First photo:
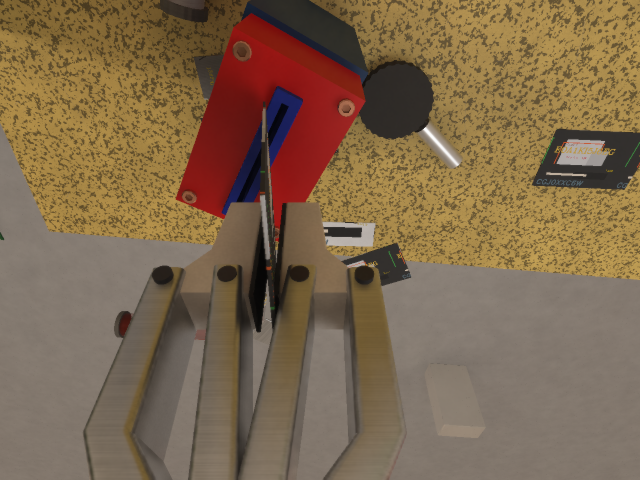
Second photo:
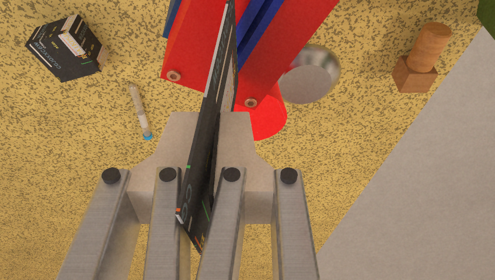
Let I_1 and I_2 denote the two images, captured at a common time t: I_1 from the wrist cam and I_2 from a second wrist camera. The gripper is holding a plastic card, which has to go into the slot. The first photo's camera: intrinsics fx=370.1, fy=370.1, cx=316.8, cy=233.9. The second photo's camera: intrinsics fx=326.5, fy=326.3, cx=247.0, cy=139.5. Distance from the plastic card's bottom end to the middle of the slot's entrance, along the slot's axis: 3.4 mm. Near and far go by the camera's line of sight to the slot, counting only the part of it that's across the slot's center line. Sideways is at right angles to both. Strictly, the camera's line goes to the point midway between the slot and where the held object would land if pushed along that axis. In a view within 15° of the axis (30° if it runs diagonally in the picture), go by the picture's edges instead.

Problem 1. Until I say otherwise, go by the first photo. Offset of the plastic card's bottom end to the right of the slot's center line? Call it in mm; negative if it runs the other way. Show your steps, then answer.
Tip at [269, 169], slot at [257, 163]
Gap along the axis ≈ 3.4 mm
Pushed straight in, it lands at [270, 165]
Its miss has a component of 12.5 px to the right
Scale that way ≈ 2.41 px/mm
Offset = 12.5 / 2.41 = 5.2 mm
So: 5.2

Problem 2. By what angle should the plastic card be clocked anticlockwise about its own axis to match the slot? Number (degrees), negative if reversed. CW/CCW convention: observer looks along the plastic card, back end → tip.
-28

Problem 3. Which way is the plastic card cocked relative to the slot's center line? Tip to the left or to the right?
left

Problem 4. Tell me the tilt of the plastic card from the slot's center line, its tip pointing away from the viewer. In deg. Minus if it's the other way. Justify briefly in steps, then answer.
If it were straight, the plastic card would be seen about 29° from end-on
It's seen about 20° from end-on
Its back end leans 29 - 20 = 9° toward the viewer, so its tip points away from the viewer
So: 9
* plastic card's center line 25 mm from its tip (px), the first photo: [269, 193]
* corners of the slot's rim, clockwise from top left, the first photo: [281, 102], [288, 106], [238, 213], [232, 210]
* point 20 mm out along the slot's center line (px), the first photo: [249, 187]
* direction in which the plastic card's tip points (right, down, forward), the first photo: [-0.12, -0.51, 0.85]
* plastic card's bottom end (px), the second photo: [235, 39]
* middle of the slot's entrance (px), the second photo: [247, 36]
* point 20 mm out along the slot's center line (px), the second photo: [249, 66]
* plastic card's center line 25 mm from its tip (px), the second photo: [226, 84]
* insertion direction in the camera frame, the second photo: [-0.03, -0.79, 0.62]
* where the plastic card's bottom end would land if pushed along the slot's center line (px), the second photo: [235, 35]
